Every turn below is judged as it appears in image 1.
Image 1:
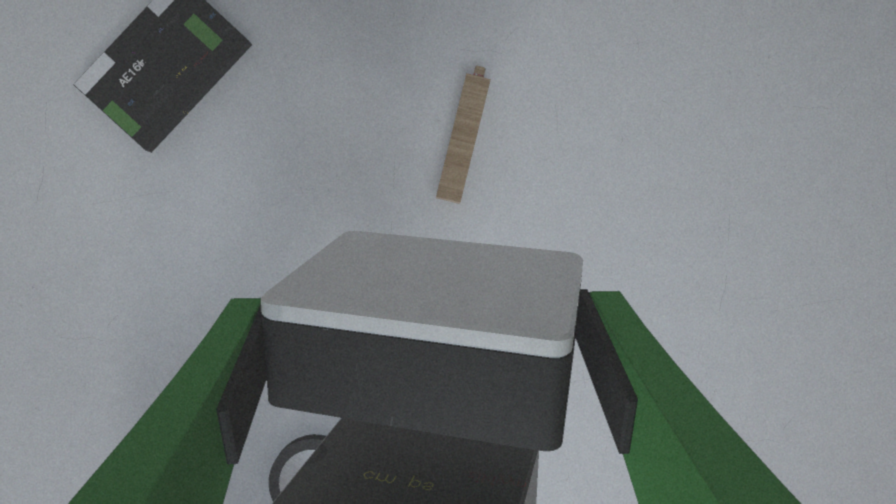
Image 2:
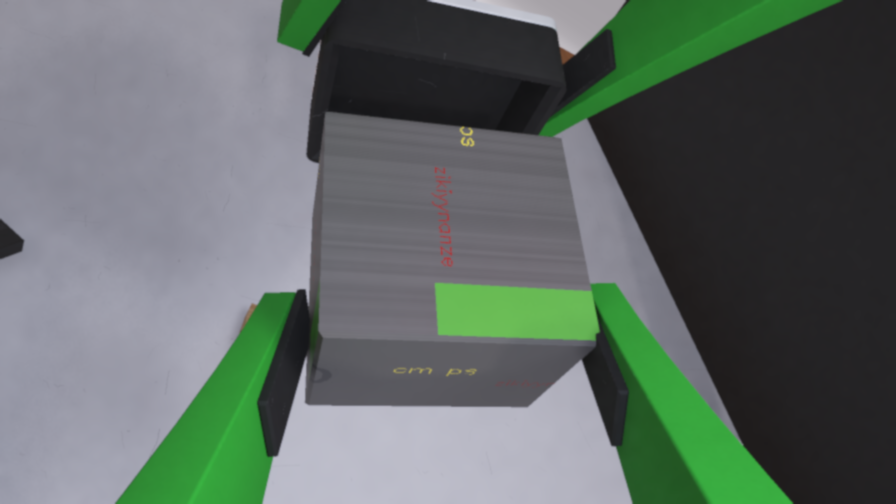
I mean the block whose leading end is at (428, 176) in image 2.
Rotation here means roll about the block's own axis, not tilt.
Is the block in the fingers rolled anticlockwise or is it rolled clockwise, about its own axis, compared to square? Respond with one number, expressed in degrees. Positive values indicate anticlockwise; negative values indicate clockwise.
+14
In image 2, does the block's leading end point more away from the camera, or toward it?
away
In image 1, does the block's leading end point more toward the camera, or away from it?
toward
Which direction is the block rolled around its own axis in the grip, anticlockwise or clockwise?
anticlockwise
